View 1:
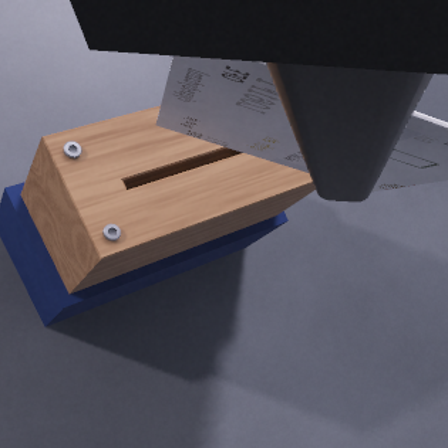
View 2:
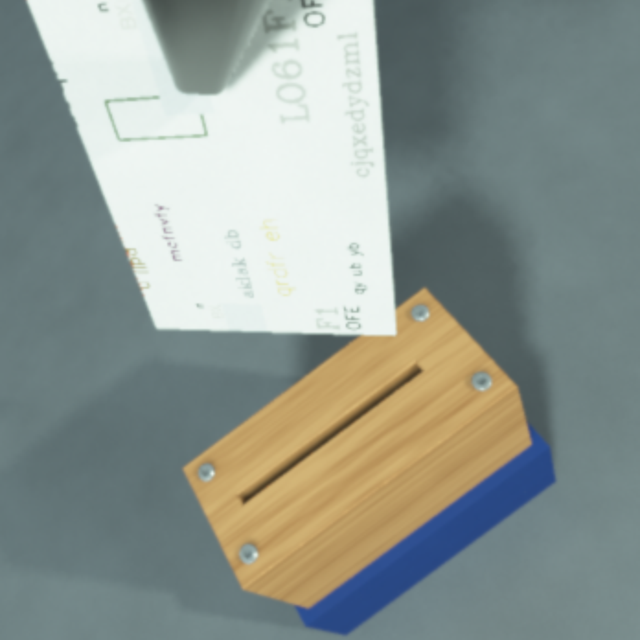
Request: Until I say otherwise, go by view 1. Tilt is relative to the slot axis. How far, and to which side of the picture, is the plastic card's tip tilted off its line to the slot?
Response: 11.5° to the right
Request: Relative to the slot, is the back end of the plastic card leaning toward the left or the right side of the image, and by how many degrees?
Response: Toward the left side, 11.5 degrees
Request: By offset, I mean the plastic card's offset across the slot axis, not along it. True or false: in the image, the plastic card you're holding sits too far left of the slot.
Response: False
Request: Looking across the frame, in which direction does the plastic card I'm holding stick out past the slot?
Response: To the right.
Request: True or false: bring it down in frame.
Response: False
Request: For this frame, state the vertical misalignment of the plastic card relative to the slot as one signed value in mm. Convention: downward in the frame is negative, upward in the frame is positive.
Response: -13 mm
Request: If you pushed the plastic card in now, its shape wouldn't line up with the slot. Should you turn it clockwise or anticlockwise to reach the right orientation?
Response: Turn it anticlockwise.
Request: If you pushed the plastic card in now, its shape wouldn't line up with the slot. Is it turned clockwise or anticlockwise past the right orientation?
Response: It's turned clockwise past it.
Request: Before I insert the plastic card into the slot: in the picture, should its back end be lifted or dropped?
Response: Lifted
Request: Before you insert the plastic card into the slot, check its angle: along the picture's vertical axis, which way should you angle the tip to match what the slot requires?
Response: Down
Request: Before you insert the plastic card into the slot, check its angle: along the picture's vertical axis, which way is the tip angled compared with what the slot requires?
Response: Up
